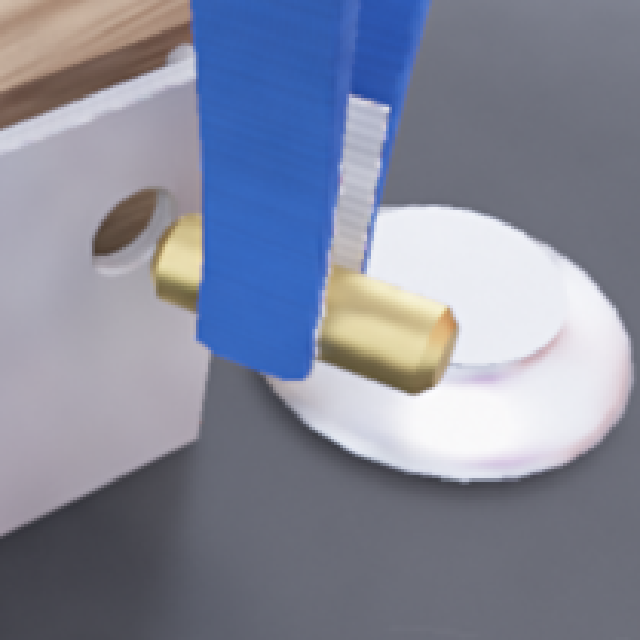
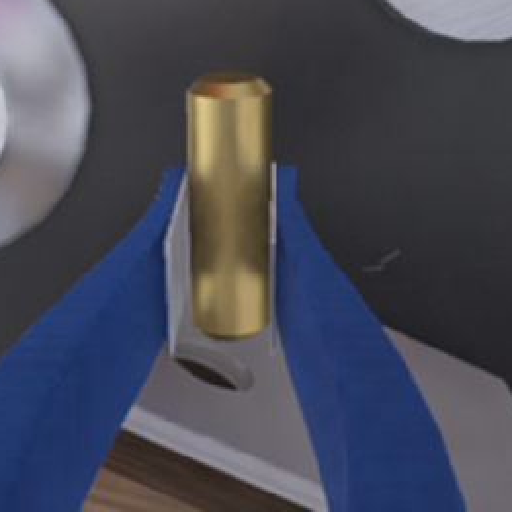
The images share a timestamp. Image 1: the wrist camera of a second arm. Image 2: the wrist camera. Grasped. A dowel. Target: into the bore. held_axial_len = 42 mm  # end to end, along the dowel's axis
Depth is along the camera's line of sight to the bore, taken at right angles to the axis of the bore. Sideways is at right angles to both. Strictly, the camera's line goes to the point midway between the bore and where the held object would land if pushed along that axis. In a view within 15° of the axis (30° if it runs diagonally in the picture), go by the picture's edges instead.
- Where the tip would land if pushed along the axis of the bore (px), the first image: (134, 222)
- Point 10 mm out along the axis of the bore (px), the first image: (175, 271)
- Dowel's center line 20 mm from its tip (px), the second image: (230, 212)
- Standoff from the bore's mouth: 8 mm
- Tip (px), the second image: (231, 328)
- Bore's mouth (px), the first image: (134, 231)
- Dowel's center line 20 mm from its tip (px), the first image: (294, 300)
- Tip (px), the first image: (165, 252)
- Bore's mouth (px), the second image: (211, 363)
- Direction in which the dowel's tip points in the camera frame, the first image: [-0.85, -0.35, 0.40]

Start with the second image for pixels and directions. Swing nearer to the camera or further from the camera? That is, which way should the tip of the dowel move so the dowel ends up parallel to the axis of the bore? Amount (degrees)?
7° nearer

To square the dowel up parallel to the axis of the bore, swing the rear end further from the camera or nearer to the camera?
Further

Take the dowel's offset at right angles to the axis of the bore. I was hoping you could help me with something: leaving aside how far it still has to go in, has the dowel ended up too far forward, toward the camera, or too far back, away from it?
forward
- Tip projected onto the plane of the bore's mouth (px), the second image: (212, 368)
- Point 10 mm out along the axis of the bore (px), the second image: (236, 311)
